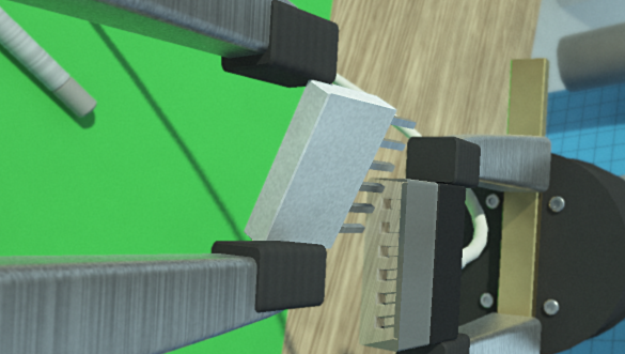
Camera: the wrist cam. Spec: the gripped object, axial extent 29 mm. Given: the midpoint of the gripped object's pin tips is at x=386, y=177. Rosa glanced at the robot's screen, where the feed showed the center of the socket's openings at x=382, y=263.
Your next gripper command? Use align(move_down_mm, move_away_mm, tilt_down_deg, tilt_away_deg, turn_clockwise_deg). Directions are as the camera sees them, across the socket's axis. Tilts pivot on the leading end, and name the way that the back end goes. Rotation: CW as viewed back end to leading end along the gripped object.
align(18.2, 0.2, 0, 0, -29)

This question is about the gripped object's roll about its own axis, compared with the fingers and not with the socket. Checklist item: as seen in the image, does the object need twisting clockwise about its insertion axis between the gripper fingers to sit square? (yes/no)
No

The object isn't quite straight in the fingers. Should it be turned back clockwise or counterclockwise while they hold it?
It should be turned back counterclockwise, 29 degrees.

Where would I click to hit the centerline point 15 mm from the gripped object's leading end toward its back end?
x=338, y=172

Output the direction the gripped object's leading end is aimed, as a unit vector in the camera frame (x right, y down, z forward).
[0.57, 0.02, 0.82]

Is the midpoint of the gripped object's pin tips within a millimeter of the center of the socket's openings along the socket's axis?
yes

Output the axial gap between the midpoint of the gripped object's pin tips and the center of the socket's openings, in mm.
0 mm
